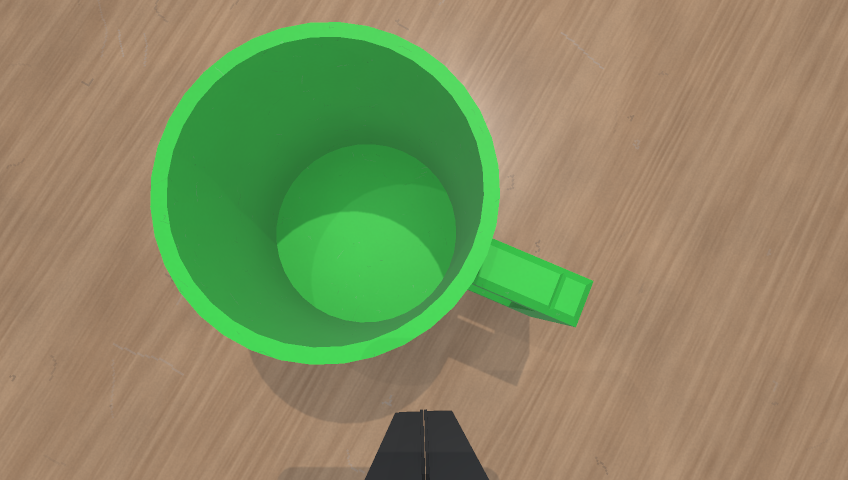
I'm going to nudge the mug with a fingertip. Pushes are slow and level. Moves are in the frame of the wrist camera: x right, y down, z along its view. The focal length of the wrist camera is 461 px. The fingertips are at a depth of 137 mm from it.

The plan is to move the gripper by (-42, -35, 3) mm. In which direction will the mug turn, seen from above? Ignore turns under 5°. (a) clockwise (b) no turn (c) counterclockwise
a
